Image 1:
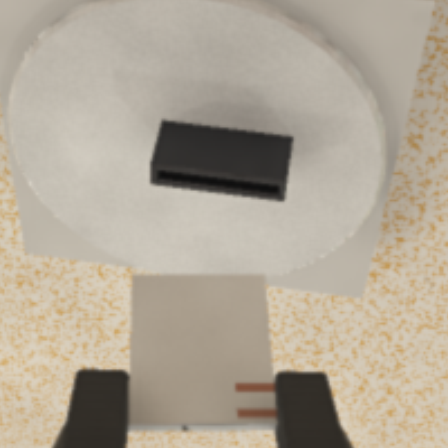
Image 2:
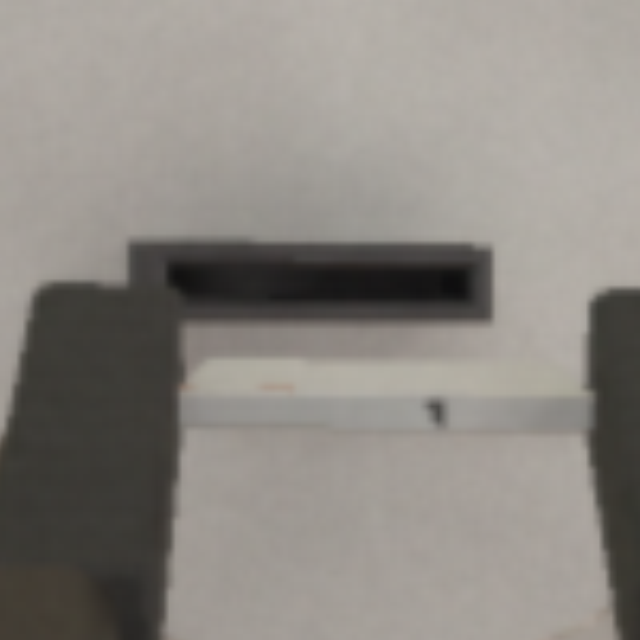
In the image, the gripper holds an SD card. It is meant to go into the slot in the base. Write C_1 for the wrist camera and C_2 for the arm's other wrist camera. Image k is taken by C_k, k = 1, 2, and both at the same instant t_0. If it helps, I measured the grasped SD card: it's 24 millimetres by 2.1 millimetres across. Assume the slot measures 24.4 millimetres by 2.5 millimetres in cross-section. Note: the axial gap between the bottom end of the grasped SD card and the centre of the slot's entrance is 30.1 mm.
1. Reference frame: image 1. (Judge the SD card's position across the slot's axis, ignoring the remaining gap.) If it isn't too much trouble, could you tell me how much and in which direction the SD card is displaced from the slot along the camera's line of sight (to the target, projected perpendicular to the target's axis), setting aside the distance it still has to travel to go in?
5.4 mm toward the camera

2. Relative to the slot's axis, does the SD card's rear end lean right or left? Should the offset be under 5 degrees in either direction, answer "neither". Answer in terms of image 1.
right

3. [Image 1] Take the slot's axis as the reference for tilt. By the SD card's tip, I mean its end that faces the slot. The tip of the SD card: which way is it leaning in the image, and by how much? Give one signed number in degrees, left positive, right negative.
10°
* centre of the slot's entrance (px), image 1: [217, 184]
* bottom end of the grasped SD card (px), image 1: [198, 277]
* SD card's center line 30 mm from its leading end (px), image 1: [202, 417]
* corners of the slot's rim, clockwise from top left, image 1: [158, 171], [277, 187], [276, 196], [158, 180]
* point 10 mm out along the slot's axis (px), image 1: [210, 218]
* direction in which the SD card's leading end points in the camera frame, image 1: [-0.04, -0.78, 0.62]
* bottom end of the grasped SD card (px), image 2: [382, 375]
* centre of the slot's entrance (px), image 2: [321, 283]
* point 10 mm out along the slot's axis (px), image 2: [342, 287]
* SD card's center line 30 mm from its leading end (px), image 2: [386, 410]
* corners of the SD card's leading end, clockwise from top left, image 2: [208, 358], [557, 362], [557, 393], [207, 389]
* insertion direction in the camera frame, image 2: [-0.20, 0.02, 0.98]
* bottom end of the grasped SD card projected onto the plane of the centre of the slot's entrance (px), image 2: [314, 351]
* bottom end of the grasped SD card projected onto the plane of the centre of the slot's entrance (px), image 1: [221, 164]

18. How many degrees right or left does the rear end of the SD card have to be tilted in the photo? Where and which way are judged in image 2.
10° right.

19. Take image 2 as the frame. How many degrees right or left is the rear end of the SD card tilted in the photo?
10° left.
